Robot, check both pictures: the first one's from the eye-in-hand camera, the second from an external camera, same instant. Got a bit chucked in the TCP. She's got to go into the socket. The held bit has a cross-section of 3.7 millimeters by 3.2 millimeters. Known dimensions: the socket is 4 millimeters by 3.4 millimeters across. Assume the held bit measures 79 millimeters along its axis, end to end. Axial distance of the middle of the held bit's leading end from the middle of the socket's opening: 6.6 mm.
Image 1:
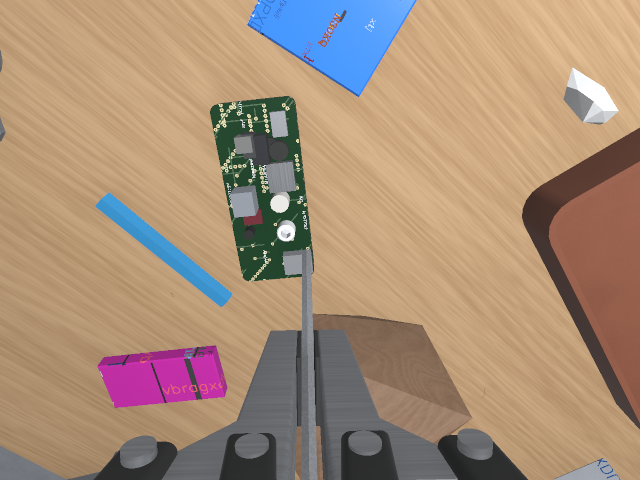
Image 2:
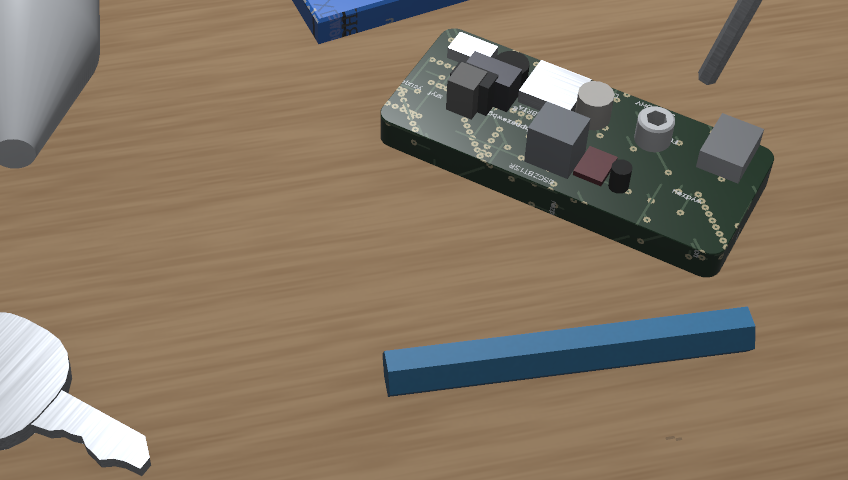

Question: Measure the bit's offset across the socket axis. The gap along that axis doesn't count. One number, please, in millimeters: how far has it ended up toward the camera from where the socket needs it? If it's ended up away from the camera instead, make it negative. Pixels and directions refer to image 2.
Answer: -5.7 mm
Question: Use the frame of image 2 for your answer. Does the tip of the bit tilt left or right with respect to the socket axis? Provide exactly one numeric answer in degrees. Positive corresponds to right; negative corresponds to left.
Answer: -11
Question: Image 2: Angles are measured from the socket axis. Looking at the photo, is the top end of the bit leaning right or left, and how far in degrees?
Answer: Right, 11°
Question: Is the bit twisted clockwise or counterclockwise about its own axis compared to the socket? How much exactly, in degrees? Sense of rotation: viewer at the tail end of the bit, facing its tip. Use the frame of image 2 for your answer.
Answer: Clockwise, 6°
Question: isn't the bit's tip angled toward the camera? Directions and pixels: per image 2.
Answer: no
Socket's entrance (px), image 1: [285, 233]
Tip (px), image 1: [306, 252]
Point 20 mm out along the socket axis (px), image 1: [281, 256]
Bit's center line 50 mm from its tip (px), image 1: [307, 368]
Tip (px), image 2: [706, 78]
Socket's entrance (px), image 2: [656, 118]
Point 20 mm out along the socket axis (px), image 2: [673, 35]
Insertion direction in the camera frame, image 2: [-0.02, 0.64, 0.77]
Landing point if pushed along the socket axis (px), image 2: [700, 104]
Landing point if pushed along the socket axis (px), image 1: [306, 245]
